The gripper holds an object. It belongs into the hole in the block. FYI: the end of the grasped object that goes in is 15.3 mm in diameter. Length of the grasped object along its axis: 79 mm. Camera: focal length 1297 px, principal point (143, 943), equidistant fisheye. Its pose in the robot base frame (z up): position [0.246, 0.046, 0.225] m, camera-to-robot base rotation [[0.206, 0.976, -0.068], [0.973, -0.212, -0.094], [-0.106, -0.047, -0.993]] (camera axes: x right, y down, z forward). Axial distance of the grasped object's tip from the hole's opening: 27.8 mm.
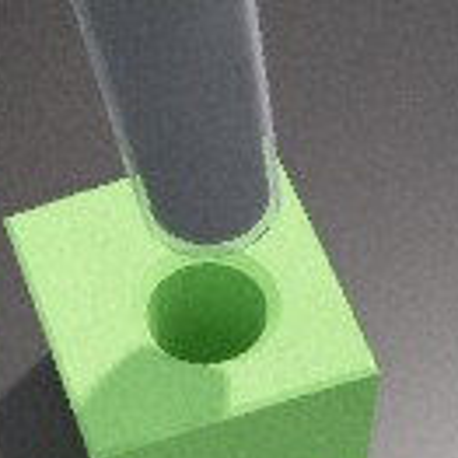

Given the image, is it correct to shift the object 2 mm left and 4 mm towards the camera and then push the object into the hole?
No. That move goes the wrong way. Swing the object's rear end 3° right, pivoting on its tip. Shift the object 2 mm left and 4 mm away from the camera. Then guide it straight in.
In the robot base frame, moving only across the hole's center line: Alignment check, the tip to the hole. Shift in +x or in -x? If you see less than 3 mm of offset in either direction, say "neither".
-x
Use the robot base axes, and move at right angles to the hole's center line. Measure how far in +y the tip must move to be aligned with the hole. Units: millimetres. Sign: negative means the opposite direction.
-2
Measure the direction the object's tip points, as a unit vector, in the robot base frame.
[-0.01, 0.06, -1.00]
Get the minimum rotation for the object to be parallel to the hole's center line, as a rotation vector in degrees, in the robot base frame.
[-3, -1, 0]
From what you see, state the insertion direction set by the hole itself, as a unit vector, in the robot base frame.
[0.00, 0.00, -1.00]
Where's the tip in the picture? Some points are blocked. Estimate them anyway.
(211, 204)
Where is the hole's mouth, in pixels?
(205, 305)
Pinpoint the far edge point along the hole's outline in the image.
(200, 256)
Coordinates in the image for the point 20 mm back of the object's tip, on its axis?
(186, 94)
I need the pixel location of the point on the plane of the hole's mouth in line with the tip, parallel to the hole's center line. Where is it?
(224, 327)
